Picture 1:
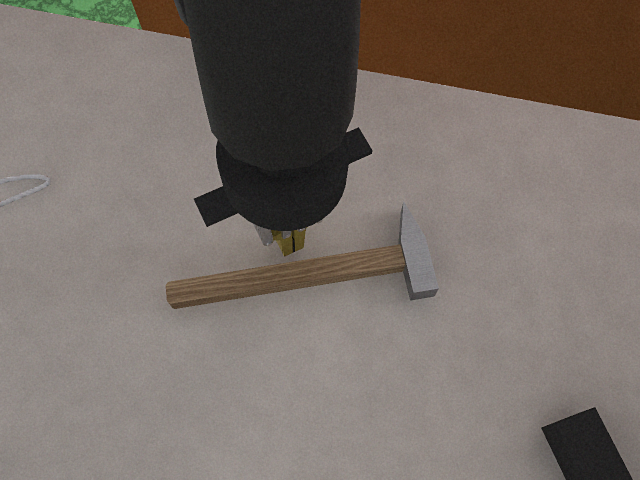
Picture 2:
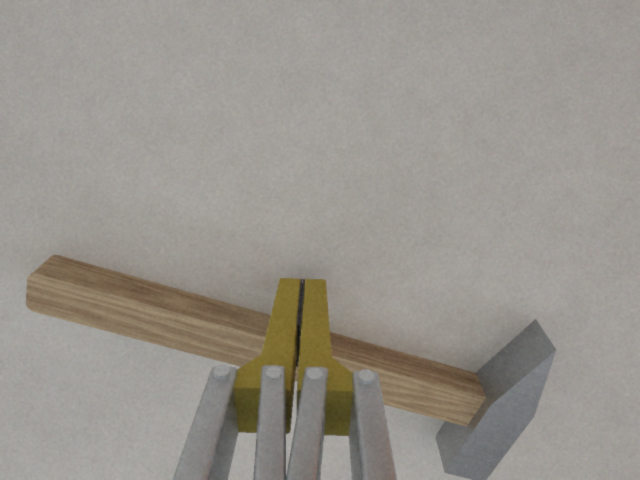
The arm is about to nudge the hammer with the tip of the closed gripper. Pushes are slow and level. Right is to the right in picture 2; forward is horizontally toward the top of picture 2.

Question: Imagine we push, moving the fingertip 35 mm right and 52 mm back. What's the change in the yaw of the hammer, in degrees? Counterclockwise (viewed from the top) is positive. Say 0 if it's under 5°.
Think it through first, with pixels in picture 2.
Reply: The push goes from (302, 298) to (383, 396).
In picture 2, it goes mostly down.
The center of mass is at (461, 404).
The push's line passes left of the center of mass.
Pushing down, left of the center of mass, turns it counterclockwise.
Answer: 31

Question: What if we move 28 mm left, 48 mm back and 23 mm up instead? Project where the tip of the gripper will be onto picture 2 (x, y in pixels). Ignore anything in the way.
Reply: (233, 430)

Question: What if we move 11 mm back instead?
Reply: (302, 321)
